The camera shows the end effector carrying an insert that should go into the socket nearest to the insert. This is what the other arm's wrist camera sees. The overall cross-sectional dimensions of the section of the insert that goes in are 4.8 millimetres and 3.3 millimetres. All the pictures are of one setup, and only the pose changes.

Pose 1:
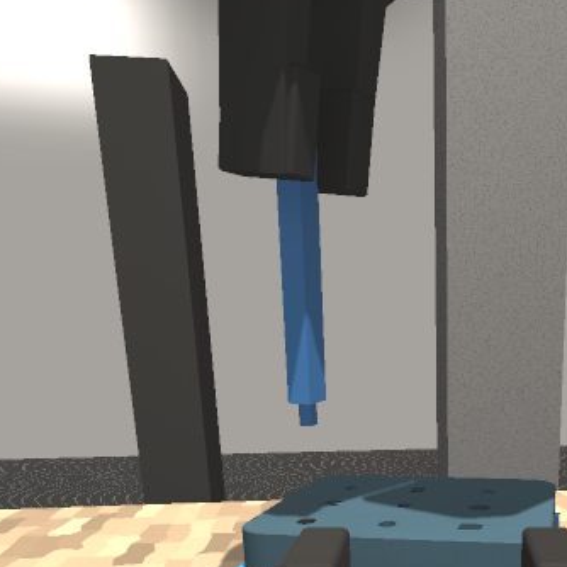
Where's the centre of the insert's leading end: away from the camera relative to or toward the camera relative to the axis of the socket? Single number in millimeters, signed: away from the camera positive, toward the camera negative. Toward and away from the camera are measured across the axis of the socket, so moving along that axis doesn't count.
+0.8
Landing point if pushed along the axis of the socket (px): [314, 520]

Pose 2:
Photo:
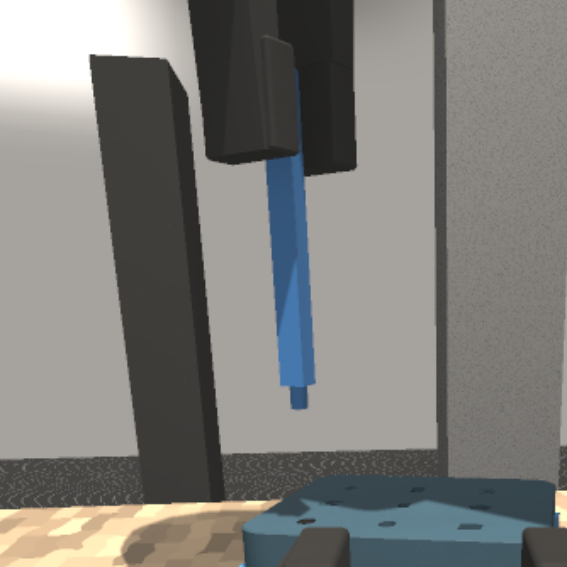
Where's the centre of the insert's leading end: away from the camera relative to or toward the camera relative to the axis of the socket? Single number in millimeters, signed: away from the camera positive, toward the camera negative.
0.0
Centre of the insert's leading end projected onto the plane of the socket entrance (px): [306, 521]

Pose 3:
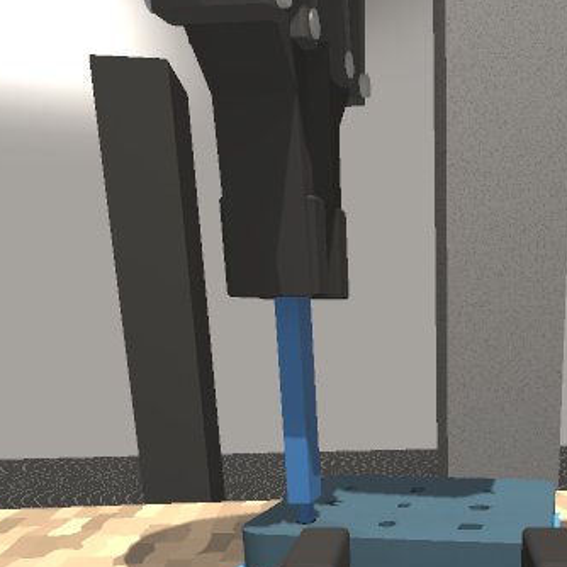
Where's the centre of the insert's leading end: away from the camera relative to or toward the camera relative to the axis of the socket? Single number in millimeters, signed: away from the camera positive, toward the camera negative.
0.0
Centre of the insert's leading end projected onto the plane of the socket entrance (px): [306, 521]

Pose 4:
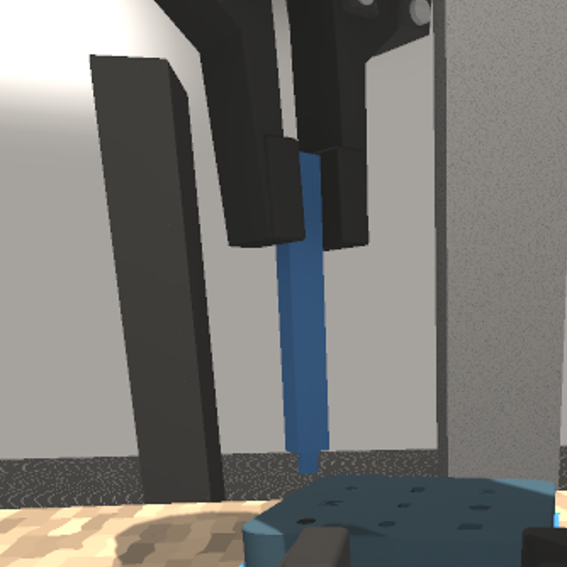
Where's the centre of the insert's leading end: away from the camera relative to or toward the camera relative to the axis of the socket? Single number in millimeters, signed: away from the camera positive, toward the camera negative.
+3.1
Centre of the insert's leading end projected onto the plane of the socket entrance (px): [311, 517]

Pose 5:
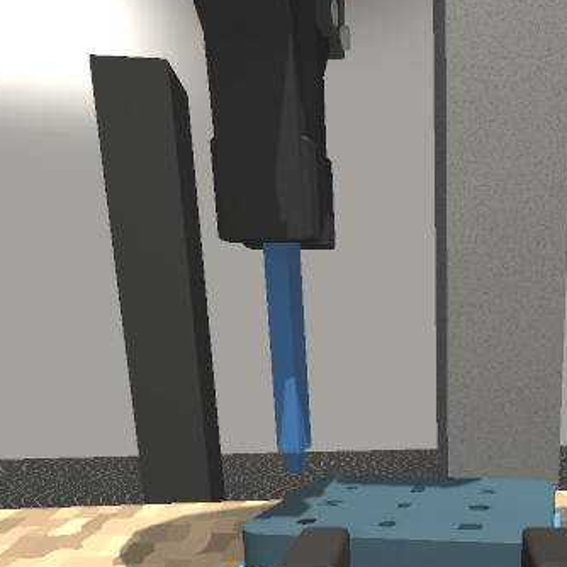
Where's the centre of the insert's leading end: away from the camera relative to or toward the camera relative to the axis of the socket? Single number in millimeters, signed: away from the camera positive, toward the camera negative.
+4.1
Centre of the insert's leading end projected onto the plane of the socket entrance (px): [299, 517]

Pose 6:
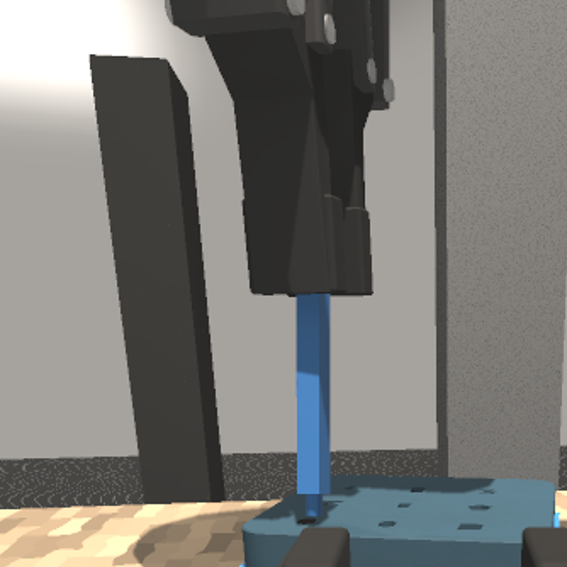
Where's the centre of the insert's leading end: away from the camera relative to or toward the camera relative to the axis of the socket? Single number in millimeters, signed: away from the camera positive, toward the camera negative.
-3.2
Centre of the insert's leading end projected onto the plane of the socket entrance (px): [314, 524]

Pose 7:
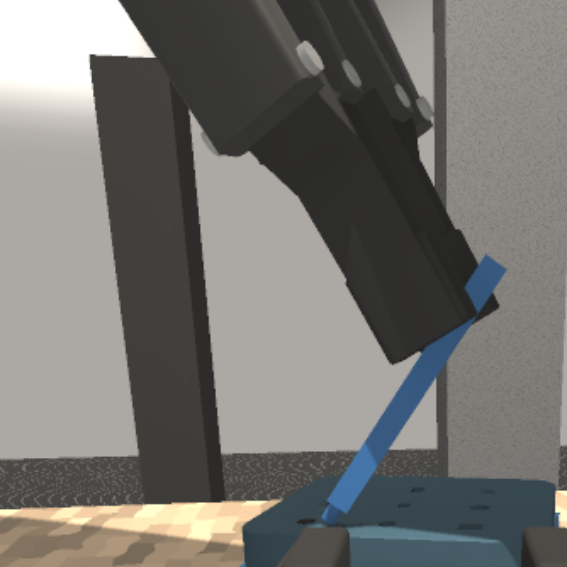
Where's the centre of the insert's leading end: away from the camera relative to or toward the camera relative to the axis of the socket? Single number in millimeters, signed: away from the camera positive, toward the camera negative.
-3.8
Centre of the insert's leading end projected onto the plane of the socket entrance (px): [328, 524]
